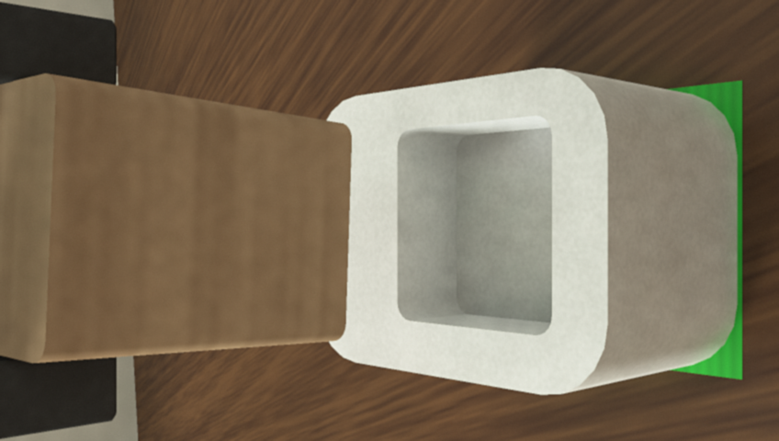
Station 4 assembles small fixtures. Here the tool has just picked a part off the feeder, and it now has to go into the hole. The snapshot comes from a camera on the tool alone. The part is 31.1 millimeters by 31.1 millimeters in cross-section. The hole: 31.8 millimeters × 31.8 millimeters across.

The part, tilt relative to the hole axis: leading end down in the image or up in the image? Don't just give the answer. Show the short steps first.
Leading end at [278, 230]
30 mm back along its center line: [96, 222]
If it were straight, that would be at [89, 232]
The difference has a component of 10.0 px up in the image
At about 7.77 px/mm, that's 10.0 / 7.77 = 1.3 mm
Its rear end leans asin(1.3 / 30) = 2° that way, so its leading end points down in the image
Final answer: Down

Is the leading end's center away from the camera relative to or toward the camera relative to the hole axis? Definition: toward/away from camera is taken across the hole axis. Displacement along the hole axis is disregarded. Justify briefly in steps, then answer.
Leading end at [278, 230], hole at [468, 225]
Gap along the axis ≈ 23.1 mm
Pushed straight in, it lands at [388, 229]
Its miss has a component of 79.4 px away from the camera
Scale that way ≈ 4.41 px/mm
Offset = 79.4 / 4.41 = 18.0 mm
Final answer: Away

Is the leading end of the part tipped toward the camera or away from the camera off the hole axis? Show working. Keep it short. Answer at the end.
Leading end at [278, 230]
30 mm back along its center line: [96, 222]
If it were straight, that would be at [89, 232]
The difference has a component of 5.7 px toward the camera
At about 3.48 px/mm, that's 5.7 / 3.48 = 1.6 mm
Its rear end leans asin(1.6 / 30) = 3° that way, so its leading end points away from the camera
Final answer: Away

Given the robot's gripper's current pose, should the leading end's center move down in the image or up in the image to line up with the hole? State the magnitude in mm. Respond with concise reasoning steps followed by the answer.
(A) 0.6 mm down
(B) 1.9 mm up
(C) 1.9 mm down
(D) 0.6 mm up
Leading end at [278, 230], hole at [468, 225]
Gap along the axis ≈ 23.1 mm
Pushed straight in, it lands at [388, 229]
Its miss has a component of 3.8 px down in the image
Scale that way ≈ 6.15 px/mm
Offset = 3.8 / 6.15 = 0.6 mm
Final answer: D

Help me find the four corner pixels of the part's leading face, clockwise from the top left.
[220, 135], [352, 121], [345, 342], [213, 324]

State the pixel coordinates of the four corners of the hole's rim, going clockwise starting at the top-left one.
[397, 130], [551, 114], [551, 337], [397, 319]

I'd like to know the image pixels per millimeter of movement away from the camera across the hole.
4.8

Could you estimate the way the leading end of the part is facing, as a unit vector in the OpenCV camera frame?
[0.69, 0.04, 0.72]

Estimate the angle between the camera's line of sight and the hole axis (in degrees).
42°

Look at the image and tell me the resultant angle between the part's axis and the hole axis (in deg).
4°
